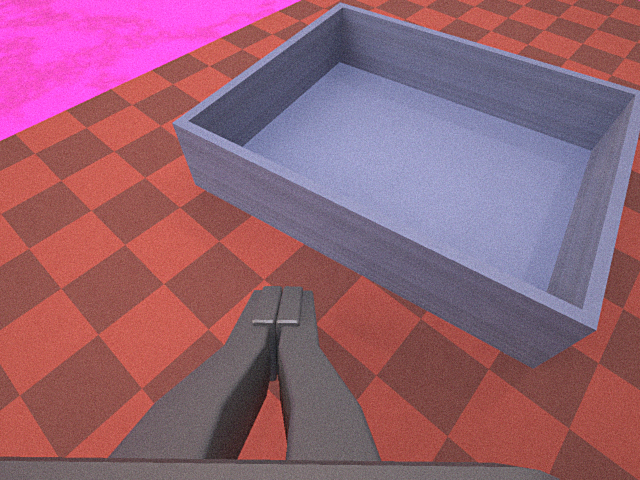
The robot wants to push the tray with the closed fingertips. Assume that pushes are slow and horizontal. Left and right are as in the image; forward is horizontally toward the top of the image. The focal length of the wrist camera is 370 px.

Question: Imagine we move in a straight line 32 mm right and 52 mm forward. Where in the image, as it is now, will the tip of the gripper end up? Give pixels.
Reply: [376, 186]

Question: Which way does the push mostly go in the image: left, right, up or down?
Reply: up

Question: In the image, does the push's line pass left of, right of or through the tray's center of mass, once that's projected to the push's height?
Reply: Through it

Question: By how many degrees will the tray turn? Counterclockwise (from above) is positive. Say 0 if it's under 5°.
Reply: 0
